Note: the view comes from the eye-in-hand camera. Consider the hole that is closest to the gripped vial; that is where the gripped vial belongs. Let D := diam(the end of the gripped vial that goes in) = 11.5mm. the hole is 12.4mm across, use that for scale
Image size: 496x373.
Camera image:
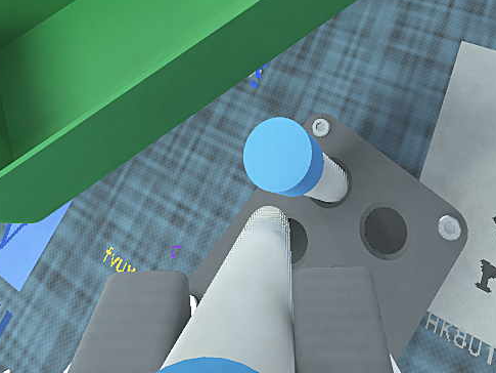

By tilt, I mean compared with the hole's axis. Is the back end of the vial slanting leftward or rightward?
It slants rightward.
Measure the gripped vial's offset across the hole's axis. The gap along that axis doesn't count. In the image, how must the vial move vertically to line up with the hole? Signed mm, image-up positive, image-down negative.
-3 mm
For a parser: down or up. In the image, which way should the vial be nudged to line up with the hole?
down
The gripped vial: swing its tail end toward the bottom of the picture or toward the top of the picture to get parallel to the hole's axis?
Up
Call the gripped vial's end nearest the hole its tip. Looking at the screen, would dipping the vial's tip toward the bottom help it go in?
Yes
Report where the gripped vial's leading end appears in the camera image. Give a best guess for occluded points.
(268, 229)
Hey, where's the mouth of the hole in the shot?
(286, 241)
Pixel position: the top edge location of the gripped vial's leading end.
(268, 207)
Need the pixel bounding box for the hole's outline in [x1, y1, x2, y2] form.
[267, 218, 306, 265]
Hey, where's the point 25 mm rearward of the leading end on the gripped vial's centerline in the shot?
(263, 249)
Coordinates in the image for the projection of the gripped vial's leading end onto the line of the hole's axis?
(267, 243)
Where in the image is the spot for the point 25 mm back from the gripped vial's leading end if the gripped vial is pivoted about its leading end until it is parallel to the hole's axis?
(234, 229)
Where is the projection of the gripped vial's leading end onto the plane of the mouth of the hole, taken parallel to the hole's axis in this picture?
(286, 229)
